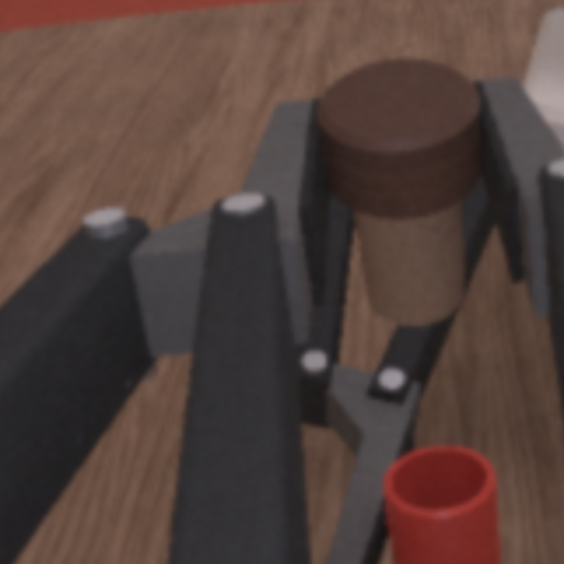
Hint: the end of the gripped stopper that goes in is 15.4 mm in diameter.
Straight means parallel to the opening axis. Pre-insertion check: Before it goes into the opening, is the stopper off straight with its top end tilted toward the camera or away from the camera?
Its top end is tilted 13.1° toward the camera.

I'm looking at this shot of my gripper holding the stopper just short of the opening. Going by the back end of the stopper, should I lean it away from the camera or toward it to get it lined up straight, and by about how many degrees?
Away from the camera, 13.1°

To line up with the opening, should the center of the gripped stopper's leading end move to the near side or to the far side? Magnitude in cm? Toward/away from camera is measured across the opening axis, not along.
0.06 cm to the far side

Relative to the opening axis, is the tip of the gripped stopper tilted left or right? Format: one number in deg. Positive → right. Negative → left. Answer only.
-0.5

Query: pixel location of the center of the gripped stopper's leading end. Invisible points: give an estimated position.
(415, 291)

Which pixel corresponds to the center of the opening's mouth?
(439, 478)

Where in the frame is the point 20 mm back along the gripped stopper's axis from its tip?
(405, 186)

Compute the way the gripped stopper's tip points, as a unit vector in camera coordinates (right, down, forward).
[0.08, 0.81, 0.59]

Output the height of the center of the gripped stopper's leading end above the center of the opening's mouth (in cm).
3.67

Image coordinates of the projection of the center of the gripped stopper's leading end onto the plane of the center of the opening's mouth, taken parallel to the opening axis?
(436, 481)
